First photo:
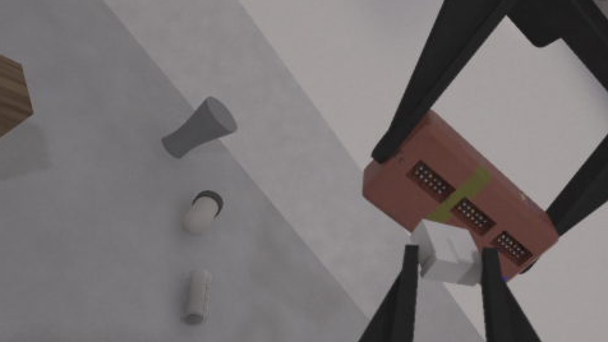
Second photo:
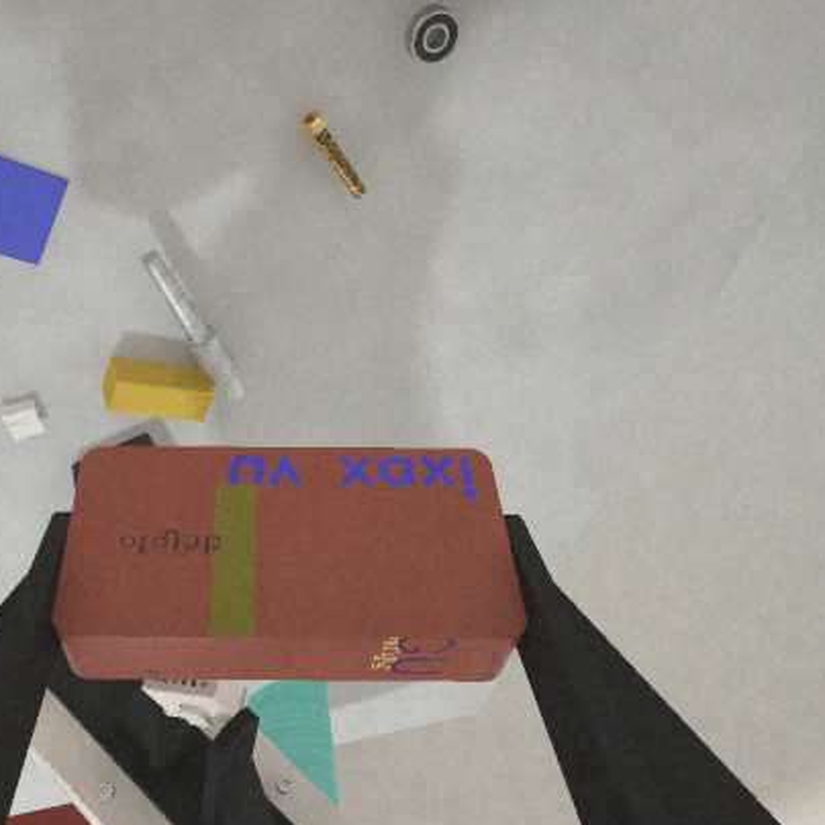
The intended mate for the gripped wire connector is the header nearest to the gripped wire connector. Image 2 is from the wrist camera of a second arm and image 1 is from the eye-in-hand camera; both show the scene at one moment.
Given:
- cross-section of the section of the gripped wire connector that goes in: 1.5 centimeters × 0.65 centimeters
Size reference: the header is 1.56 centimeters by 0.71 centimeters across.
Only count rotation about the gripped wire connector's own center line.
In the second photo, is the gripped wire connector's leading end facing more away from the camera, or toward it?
Toward

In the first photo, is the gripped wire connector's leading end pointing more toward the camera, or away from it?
Away

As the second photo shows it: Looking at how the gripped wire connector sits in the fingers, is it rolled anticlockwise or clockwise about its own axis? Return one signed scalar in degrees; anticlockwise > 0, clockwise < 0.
32

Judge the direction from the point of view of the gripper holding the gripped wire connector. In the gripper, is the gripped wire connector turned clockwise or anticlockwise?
Clockwise
